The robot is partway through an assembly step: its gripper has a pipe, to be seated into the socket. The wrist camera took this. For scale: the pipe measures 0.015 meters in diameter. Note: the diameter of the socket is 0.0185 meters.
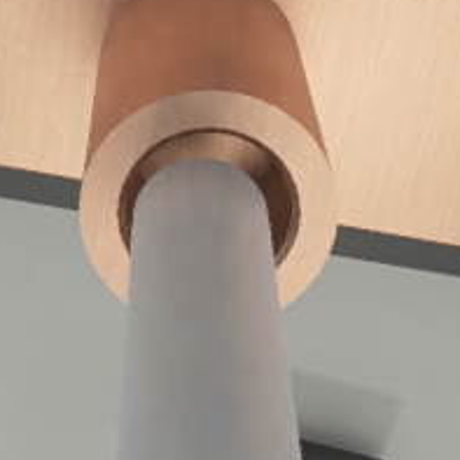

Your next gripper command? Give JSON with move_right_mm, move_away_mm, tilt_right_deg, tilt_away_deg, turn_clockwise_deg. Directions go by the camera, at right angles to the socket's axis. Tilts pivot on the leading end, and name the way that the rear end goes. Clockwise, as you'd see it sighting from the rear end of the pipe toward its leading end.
{"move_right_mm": 1.0, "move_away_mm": -0.6, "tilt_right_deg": 0, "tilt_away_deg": 0, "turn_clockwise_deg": 0}

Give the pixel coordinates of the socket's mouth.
(209,215)

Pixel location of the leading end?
(200,221)

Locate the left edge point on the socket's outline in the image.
(125,219)

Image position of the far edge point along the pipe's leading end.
(204,282)

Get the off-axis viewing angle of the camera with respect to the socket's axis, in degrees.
23

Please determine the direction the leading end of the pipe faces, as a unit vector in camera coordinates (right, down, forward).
[-0.03, -0.45, 0.89]

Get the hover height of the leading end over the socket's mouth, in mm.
0.2

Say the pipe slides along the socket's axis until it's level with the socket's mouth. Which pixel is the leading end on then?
(200,220)

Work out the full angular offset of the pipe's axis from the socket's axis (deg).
1
